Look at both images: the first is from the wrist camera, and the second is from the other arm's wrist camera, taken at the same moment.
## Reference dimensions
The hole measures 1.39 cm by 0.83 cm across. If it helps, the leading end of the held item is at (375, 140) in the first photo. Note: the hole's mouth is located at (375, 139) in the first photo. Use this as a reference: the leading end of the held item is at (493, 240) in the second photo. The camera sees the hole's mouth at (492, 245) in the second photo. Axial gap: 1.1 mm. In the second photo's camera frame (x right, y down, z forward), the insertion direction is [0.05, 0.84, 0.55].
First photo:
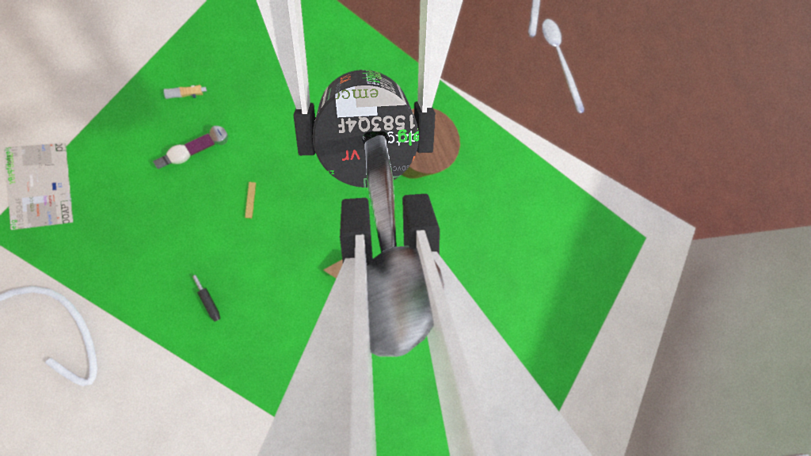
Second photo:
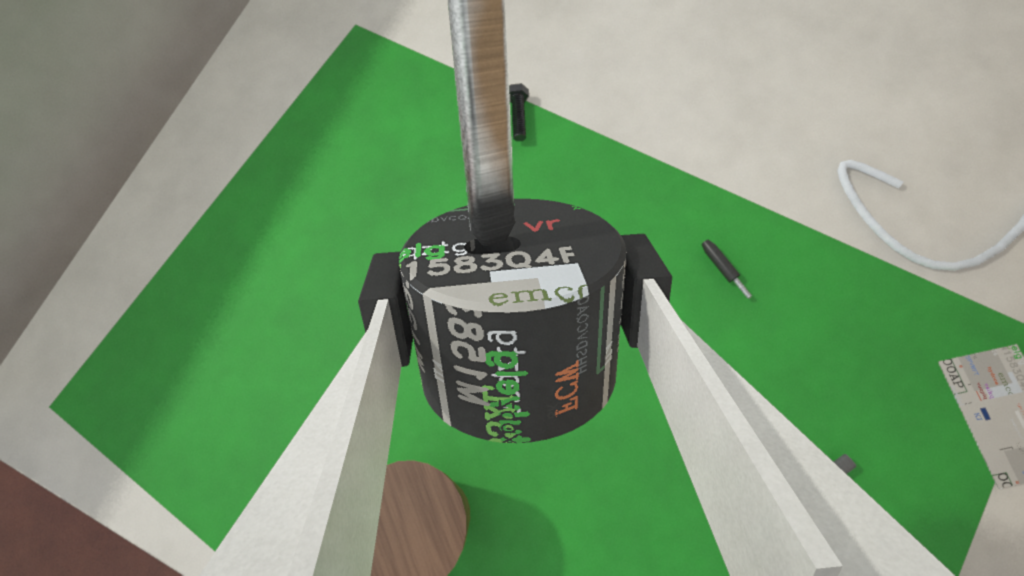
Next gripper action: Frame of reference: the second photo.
Roll the held item 22 degrees clockwise, as seen from its tail end. Then slide it straight in.
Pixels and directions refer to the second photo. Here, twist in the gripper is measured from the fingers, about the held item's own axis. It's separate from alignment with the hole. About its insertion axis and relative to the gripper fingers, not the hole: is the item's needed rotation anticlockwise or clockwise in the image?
clockwise
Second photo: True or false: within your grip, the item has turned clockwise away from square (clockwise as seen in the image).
False
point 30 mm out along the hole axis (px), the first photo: (378, 161)
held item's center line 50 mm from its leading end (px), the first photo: (380, 181)
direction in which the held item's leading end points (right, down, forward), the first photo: [-0.10, -0.51, 0.85]
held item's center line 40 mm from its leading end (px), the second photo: (481, 64)
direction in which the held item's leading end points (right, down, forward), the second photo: [0.05, 0.84, 0.55]
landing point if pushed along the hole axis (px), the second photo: (494, 244)
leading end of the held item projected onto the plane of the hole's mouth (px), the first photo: (374, 139)
